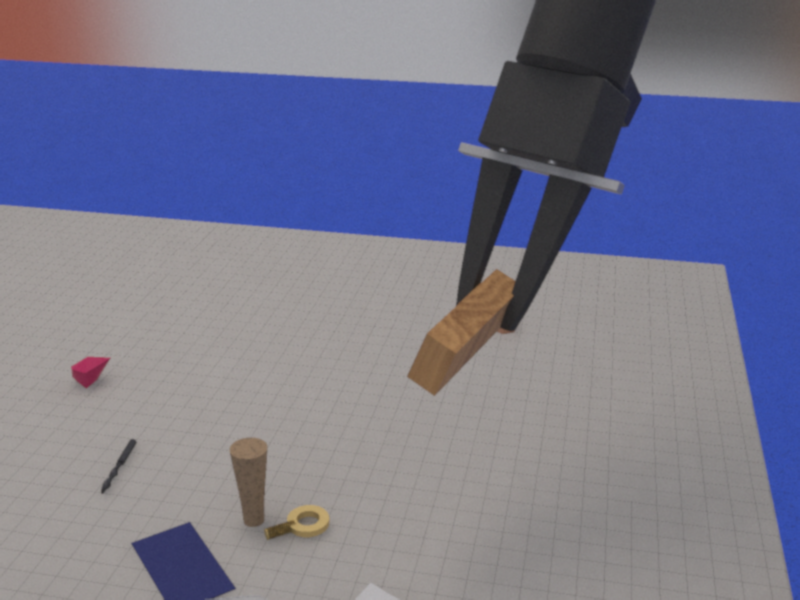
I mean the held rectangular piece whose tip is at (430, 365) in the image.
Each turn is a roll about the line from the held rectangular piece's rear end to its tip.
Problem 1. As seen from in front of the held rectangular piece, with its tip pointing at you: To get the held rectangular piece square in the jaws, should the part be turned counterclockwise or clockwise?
Counterclockwise

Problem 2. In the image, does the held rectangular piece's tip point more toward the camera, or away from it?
Toward
